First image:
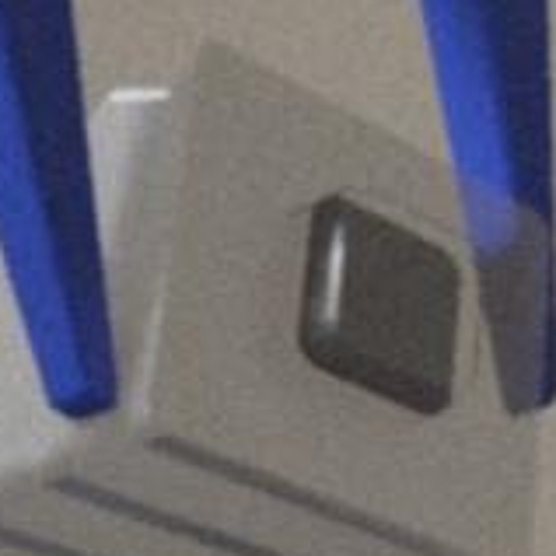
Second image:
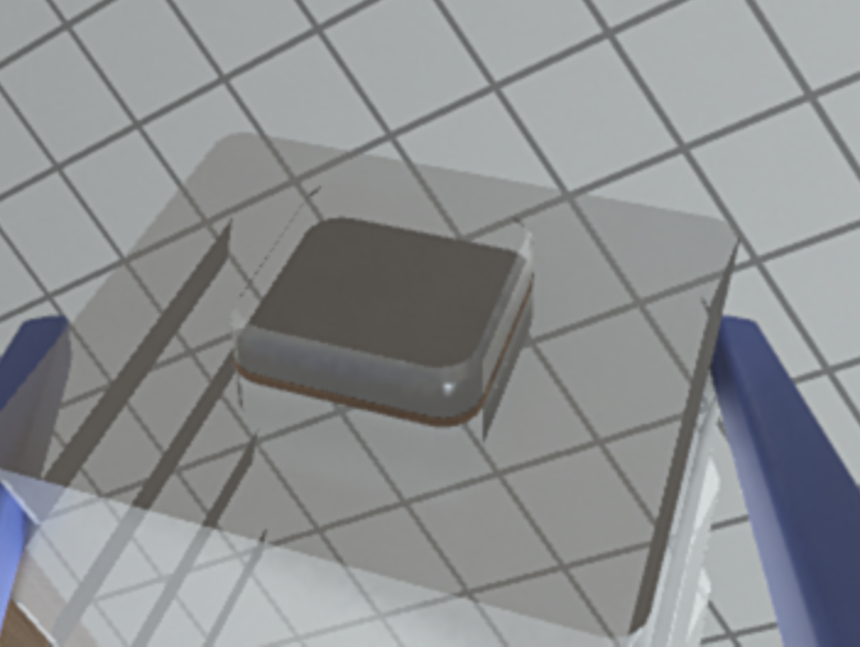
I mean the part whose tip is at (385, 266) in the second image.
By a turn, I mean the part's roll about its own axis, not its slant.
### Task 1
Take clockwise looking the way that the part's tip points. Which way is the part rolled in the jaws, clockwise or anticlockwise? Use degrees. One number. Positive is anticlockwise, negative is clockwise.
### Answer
20

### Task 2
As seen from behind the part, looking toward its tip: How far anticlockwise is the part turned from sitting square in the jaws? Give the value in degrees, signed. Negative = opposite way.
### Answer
20

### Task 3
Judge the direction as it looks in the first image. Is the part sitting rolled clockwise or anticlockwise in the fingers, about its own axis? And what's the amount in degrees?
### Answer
Clockwise, 20 degrees

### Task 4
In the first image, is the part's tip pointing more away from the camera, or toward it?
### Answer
Toward

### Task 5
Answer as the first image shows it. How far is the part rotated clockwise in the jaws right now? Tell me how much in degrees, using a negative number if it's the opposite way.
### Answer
20
